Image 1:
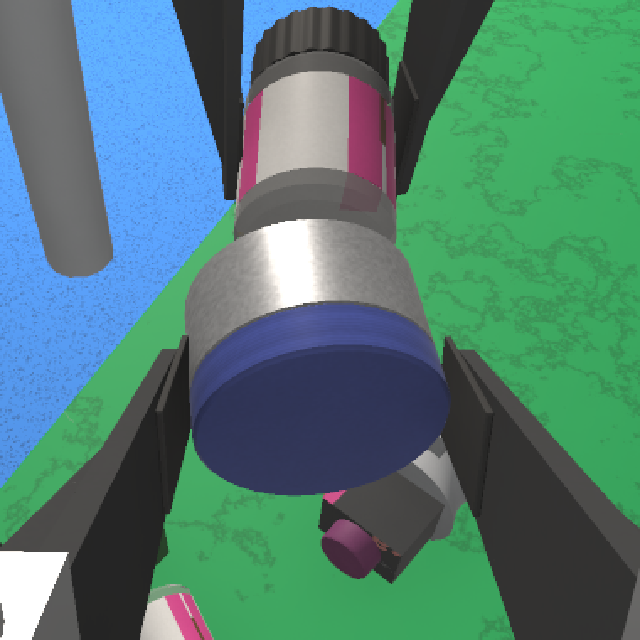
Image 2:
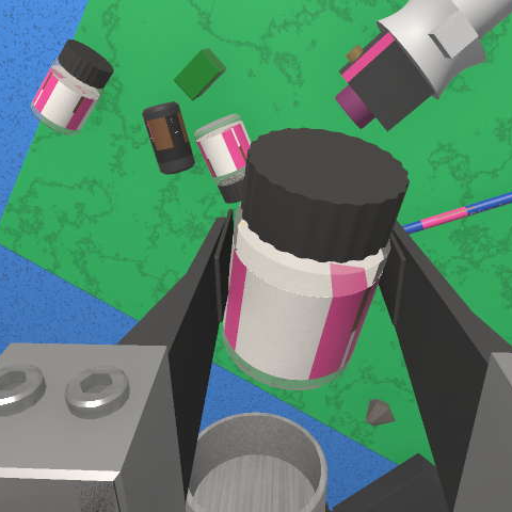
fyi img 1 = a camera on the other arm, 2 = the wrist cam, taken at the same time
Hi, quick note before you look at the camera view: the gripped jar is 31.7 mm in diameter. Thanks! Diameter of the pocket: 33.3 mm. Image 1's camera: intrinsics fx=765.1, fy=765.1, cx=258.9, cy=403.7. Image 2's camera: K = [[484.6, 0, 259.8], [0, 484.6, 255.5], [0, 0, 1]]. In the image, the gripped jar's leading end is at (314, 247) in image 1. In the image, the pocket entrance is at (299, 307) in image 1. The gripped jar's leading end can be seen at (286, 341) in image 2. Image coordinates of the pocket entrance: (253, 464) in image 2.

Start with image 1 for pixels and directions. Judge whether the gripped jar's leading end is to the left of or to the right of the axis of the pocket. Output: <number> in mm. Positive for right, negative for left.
4.5

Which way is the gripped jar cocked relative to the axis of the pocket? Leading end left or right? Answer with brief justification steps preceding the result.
Leading end at (314, 247)
30 mm back along its center line: (317, 131)
If it were straight, that would be at (294, 153)
The difference has a component of 26.9 px right
At about 4.71 px/mm, that's 26.9 / 4.71 = 5.7 mm
Its back end leans asin(5.7 / 30) = 11° that way, so its leading end points left
Answer: left

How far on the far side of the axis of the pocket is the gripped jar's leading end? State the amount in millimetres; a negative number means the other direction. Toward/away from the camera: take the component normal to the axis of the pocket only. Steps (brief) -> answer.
Image 1: leading end at (314, 247), pocket at (299, 307)
Image 2: leading end at (286, 341), pocket at (253, 464)
Let g be the gap along the axis, d the offset away from image 1's camera, and s the offset to the right in image 1
s ≈ 4.5 mm
In image 1 it looks 10.9 mm out along the axis: 0.74 g - 0.68 d + 0.02 s = 10.9
In image 2 it looks 27.4 mm out along the axis: 0.66 g + 0.72 d - 0.24 s = 27.4
Solving: g = 27.7 mm, d = 14.2 mm
Answer: 14.2

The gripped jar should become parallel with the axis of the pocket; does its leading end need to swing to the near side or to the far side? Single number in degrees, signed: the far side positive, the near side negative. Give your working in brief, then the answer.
Leading end at (314, 247)
30 mm back along its center line: (317, 131)
If it were straight, that would be at (294, 153)
The difference has a component of 18.7 px to the near side
At about 3.98 px/mm, that's 18.7 / 3.98 = 4.7 mm
Its back end leans asin(4.7 / 30) = 9° that way, so its leading end points to the far side
Answer: -9
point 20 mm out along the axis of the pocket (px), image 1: (284, 223)
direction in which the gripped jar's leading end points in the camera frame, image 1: [-0.06, 0.90, -0.42]
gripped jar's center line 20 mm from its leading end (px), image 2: (300, 280)
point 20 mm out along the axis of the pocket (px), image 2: (252, 401)
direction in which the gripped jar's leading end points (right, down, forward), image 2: [-0.13, 0.79, 0.60]
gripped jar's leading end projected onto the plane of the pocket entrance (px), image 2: (285, 426)
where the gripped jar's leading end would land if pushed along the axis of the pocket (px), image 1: (337, 357)

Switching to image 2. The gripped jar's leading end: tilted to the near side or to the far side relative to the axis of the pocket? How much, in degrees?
12° to the far side

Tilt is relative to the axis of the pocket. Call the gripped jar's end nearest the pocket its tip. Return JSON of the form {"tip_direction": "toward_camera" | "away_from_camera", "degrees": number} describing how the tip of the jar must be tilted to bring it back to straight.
{"tip_direction": "toward_camera", "degrees": 12}

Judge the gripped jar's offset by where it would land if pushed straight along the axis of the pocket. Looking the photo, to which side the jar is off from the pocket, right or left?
Right
